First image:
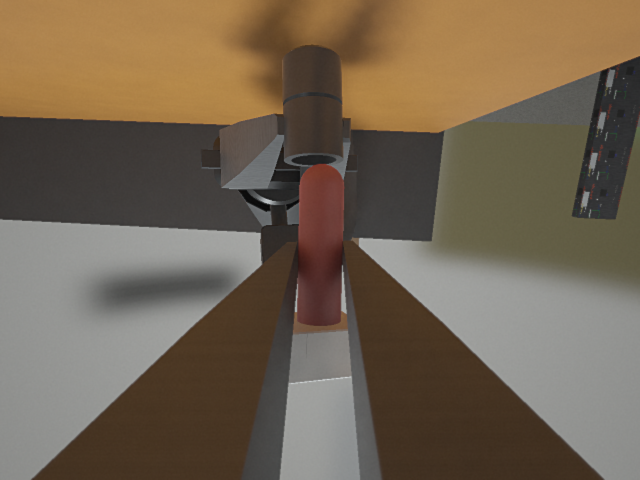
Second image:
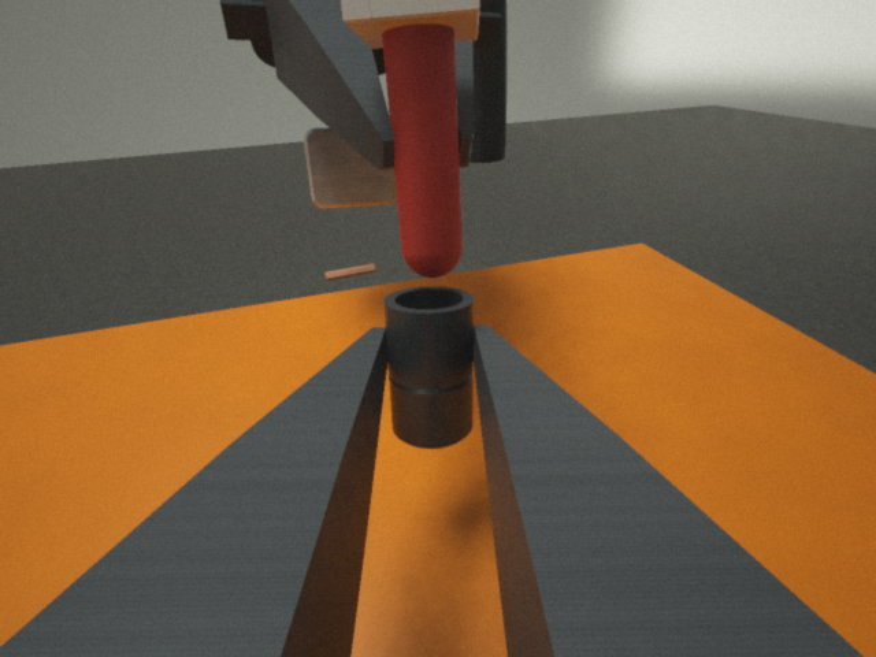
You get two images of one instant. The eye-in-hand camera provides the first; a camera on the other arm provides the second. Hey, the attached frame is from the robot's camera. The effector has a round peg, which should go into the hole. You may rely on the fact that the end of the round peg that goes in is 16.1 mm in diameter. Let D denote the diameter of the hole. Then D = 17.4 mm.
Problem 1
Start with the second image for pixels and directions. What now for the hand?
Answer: Swing the round peg's tail end 2° right, pivoting on its tip. Move the round peg 1 mm left and 9 mm towards the camera. Then slide it straight in.

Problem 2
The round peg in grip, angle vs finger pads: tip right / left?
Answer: right
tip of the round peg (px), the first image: [322, 164]
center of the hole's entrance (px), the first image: [313, 160]
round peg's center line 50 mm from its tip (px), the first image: [319, 302]
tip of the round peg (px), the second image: [433, 276]
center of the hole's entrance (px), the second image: [428, 298]
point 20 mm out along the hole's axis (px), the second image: [426, 218]
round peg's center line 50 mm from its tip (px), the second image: [420, 64]
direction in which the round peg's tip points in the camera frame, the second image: [0.06, 0.92, 0.38]
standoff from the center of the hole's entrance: 4 mm
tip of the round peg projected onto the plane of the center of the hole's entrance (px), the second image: [434, 288]
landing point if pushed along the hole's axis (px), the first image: [322, 154]
